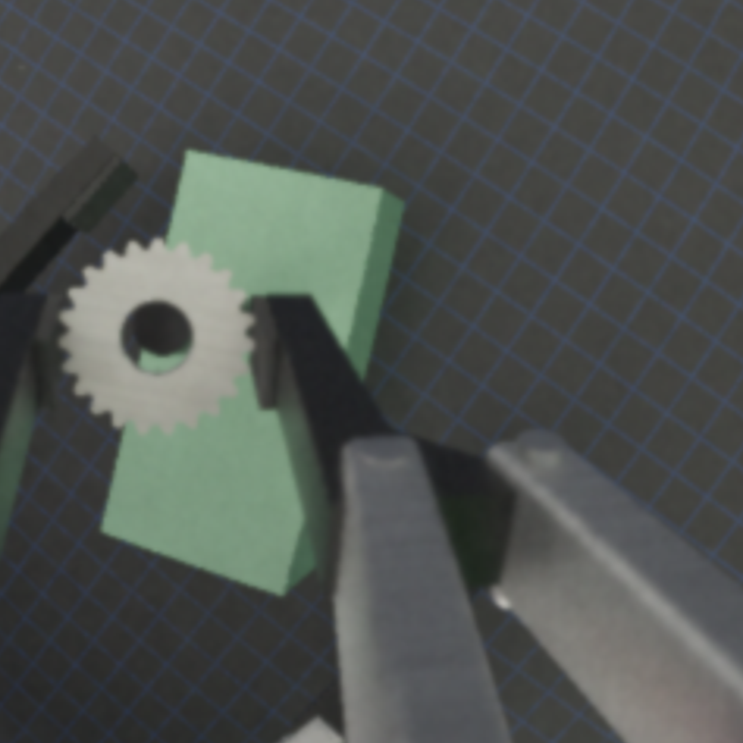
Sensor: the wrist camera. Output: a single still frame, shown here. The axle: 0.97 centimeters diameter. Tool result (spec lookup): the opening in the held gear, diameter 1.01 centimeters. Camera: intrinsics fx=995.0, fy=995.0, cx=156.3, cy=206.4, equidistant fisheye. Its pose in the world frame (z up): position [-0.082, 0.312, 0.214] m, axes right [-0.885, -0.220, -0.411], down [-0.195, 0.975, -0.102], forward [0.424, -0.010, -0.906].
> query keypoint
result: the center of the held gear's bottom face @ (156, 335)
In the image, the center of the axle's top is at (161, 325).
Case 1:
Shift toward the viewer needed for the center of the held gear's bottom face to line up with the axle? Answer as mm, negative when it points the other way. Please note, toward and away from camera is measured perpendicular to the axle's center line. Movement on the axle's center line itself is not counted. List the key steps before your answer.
Leading end at (156, 335), axle at (161, 325)
Gap along the axis ≈ 11.7 mm
Pushed straight on, it lands at (188, 334)
Its miss has a component of 27.1 px toward the viewer
Scale that way ≈ 6.09 px/mm
Offset = 27.1 / 6.09 = 4.4 mm
Final answer: -4.4
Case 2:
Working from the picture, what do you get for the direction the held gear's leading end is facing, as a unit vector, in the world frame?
[0.40, 0.09, -0.91]
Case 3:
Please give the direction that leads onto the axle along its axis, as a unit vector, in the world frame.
[0.00, 0.00, -1.00]
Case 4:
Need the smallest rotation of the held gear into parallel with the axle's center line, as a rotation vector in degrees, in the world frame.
[-5, 24, 0]
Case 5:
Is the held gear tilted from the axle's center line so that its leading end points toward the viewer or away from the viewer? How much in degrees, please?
24° away
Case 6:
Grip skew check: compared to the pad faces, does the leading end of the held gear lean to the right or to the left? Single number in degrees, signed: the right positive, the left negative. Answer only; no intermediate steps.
0
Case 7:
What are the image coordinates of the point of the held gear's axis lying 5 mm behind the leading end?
(156, 336)
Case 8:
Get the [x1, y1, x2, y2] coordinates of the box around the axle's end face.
[132, 293, 190, 356]
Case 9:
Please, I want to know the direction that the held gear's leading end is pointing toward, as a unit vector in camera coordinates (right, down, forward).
[0.00, 0.10, 1.00]
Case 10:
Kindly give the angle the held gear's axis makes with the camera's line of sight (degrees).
2
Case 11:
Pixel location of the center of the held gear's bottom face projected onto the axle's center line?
(127, 325)
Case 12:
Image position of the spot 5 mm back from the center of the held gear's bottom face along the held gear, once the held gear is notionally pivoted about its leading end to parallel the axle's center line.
(141, 336)
